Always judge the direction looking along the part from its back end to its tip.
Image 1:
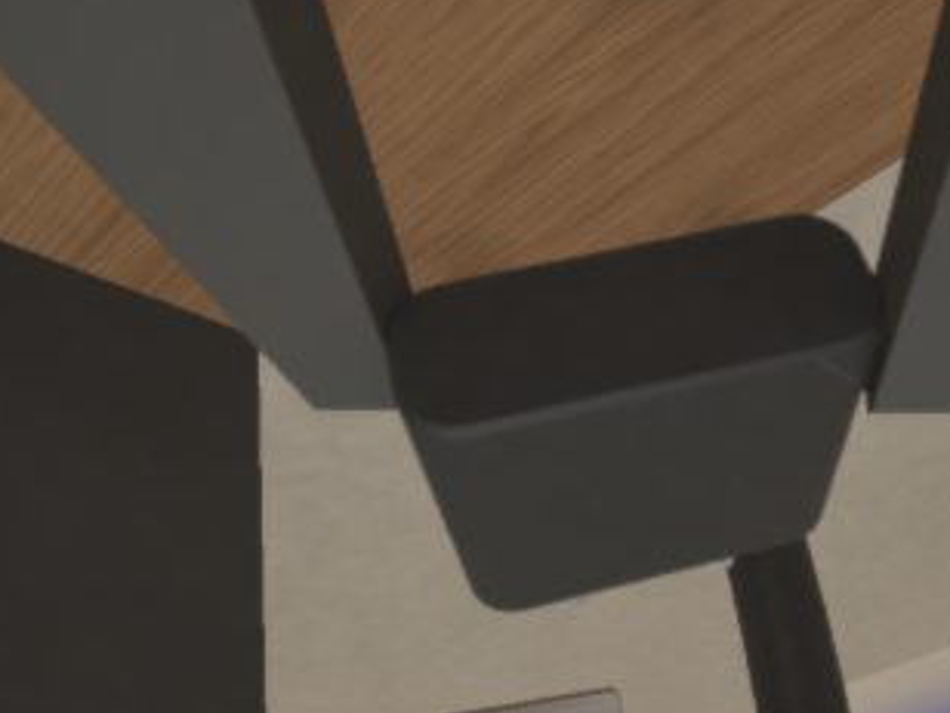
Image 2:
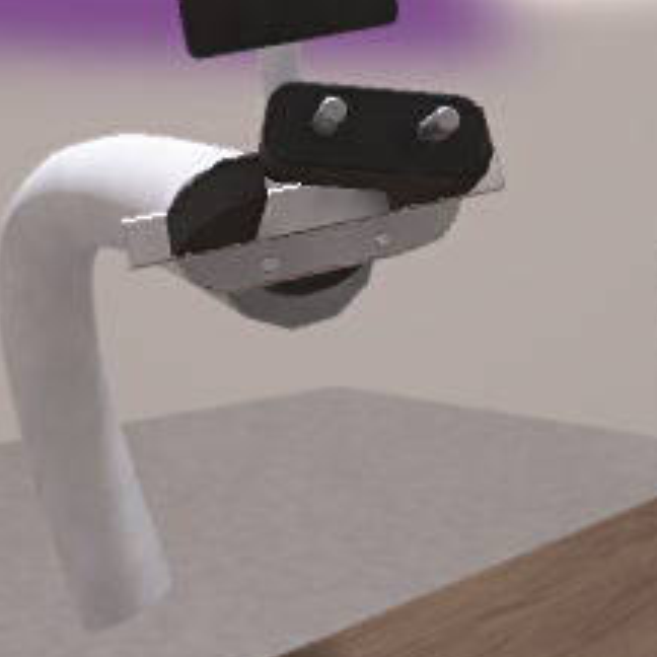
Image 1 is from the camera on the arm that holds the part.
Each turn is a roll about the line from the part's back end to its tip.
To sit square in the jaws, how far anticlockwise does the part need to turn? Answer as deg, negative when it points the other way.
-16
